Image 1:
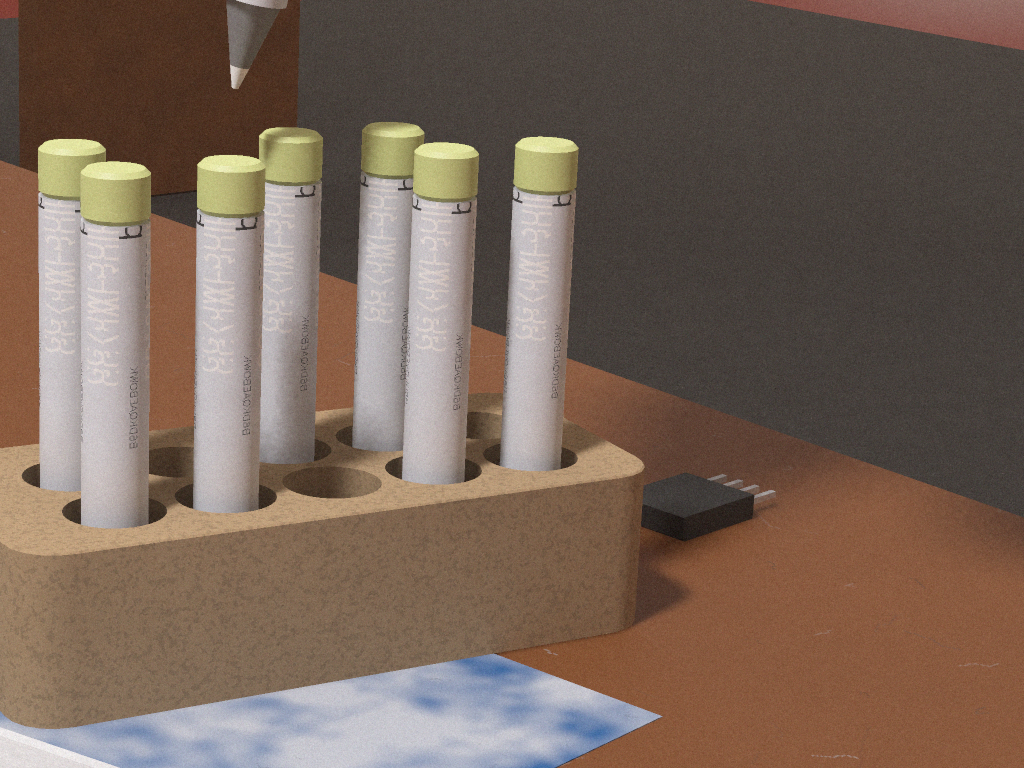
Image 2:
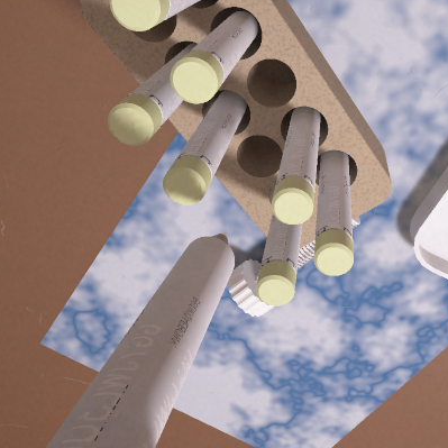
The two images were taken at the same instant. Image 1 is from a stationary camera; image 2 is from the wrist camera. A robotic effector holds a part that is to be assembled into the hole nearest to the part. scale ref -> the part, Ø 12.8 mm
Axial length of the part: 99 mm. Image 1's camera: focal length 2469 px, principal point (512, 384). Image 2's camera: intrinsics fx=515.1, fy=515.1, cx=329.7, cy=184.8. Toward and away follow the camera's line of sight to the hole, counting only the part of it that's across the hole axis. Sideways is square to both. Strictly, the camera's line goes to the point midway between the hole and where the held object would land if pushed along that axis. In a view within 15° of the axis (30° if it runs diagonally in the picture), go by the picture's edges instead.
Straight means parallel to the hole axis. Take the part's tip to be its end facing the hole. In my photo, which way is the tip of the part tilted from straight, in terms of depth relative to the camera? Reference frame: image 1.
Away from the camera
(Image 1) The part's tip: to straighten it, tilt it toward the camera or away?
Toward, by 2°.
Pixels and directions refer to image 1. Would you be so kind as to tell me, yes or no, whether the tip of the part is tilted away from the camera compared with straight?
Yes
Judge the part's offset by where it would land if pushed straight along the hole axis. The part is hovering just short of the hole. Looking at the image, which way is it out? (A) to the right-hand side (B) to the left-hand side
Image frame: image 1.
A
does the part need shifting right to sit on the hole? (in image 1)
no
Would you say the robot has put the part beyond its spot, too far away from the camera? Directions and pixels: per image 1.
No
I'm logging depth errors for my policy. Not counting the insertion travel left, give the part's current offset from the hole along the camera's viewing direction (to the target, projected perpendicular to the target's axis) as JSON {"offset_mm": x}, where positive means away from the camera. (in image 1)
{"offset_mm": -2.3}
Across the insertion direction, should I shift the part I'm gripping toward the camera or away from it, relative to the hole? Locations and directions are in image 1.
I should shift it away from the camera.
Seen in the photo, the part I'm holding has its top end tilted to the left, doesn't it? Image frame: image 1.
No
